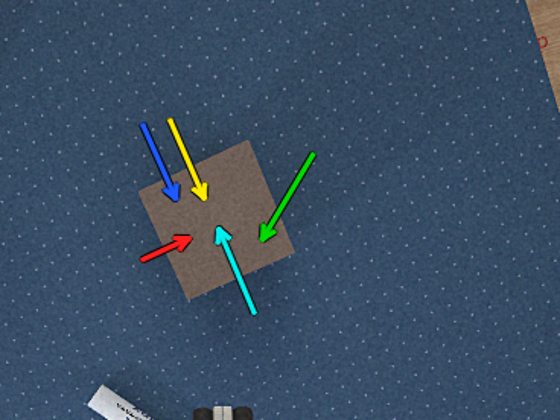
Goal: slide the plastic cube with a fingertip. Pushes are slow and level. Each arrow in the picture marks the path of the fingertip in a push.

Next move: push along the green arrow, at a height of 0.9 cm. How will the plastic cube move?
It slides, and turns clockwise by about 45° (seen from above).
